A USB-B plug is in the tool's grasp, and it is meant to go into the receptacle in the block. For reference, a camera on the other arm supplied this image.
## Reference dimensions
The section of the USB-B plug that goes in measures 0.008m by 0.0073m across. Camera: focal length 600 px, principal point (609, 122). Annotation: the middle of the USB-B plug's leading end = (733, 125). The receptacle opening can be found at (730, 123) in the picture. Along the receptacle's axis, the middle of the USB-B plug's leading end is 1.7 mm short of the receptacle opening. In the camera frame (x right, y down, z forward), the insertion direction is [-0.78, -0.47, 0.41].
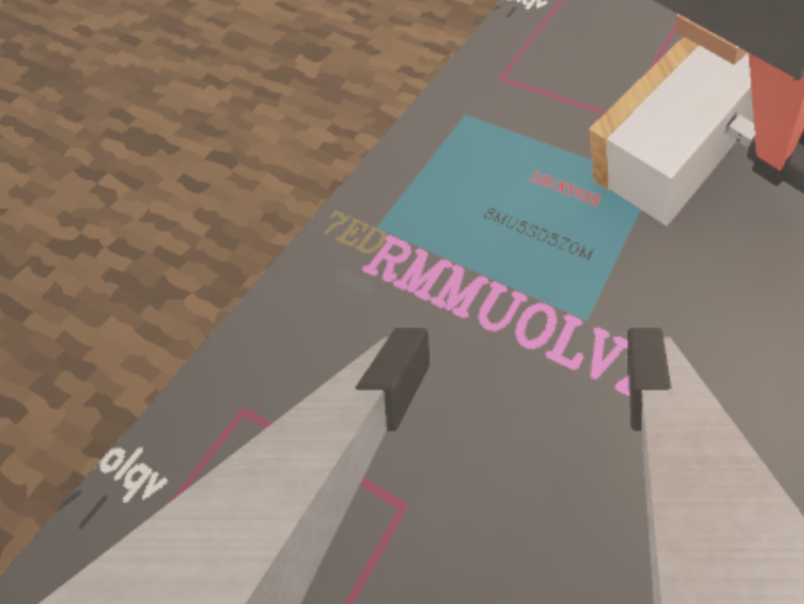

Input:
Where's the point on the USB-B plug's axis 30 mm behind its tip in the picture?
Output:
(793, 163)
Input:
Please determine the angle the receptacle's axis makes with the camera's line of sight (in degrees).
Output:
75.8°
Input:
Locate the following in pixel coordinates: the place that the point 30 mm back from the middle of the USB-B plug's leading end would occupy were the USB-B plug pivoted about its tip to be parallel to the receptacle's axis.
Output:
(796, 159)
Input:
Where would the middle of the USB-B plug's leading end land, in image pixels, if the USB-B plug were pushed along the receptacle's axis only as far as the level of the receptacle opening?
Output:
(729, 123)
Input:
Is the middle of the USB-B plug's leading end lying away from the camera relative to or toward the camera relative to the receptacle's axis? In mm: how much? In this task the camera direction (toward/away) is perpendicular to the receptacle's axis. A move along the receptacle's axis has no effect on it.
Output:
Hard to tell from this view: somewhere between 6.0 mm toward and 7.0 mm away. A closer look or another angle would help.
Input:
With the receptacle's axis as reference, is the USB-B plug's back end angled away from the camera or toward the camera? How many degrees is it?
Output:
toward, 2.5°
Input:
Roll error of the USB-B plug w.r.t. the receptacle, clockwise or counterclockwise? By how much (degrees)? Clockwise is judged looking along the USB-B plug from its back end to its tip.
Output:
Can't tell exactly from this view: somewhere between 26.0° clockwise and 18.0° counterclockwise. A closer look or another angle would help.
